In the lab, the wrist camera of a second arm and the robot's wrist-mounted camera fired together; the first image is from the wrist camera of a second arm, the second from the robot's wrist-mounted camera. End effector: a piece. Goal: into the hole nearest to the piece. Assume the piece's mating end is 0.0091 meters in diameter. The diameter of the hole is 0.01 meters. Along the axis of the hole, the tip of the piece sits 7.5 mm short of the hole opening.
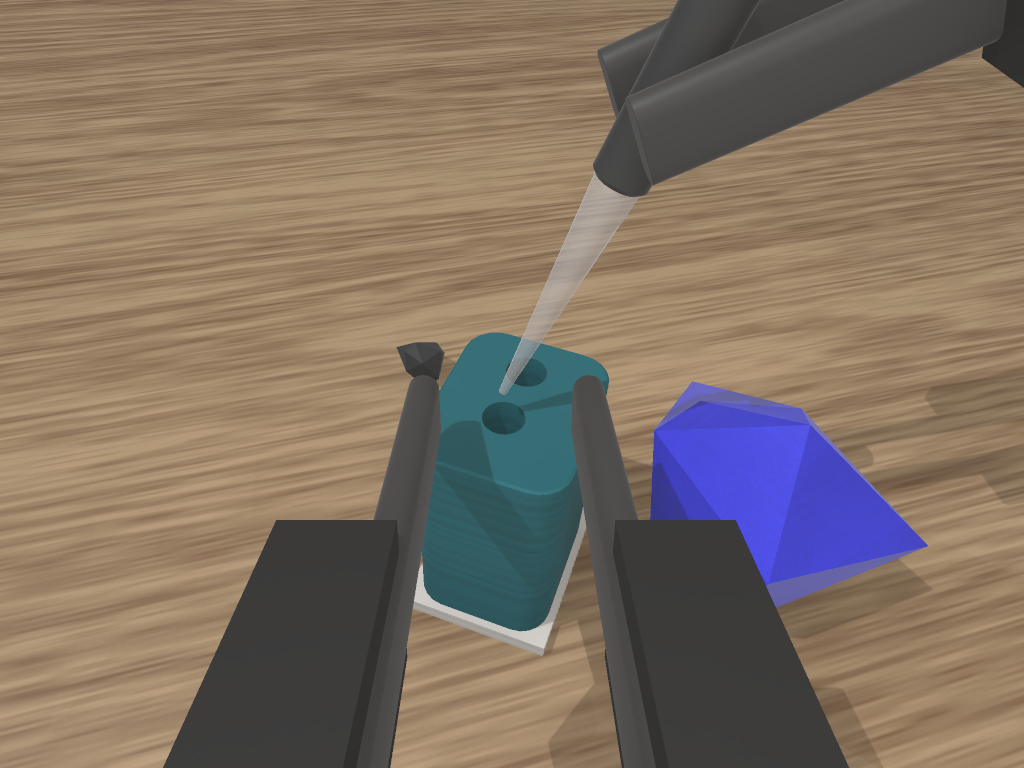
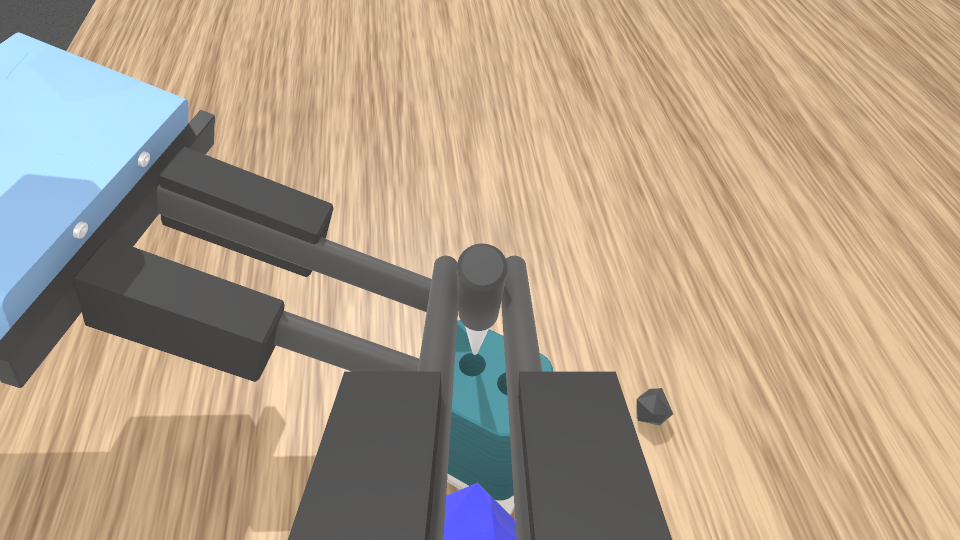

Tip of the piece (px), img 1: (502, 391)
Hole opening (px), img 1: (503, 417)
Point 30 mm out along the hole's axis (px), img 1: (510, 317)
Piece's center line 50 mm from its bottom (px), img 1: (608, 200)
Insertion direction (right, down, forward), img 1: [-0.05, 0.69, 0.72]
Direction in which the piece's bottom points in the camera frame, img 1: [-0.38, 0.69, 0.61]
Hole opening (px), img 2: (472, 364)
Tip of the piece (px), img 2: (474, 352)
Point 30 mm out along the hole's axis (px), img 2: (471, 316)
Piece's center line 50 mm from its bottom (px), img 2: (478, 315)
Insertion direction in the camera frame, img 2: [0.00, 0.64, 0.77]
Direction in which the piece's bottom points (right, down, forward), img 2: [-0.03, 0.33, 0.94]
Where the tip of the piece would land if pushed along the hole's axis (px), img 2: (475, 363)
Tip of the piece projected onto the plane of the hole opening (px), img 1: (501, 414)

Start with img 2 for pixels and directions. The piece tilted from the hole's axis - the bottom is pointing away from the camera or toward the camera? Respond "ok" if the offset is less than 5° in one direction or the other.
Away

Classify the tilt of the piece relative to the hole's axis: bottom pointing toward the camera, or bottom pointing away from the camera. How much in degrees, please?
Away, 21°

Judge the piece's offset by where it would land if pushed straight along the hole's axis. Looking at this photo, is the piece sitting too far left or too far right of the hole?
It's sitting too far right.

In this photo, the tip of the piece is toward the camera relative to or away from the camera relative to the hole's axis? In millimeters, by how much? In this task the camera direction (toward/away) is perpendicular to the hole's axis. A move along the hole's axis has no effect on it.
Away, 0.4 mm

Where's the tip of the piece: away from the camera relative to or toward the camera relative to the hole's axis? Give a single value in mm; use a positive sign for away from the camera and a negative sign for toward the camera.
0.4

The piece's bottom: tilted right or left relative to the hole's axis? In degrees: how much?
Left, 1°
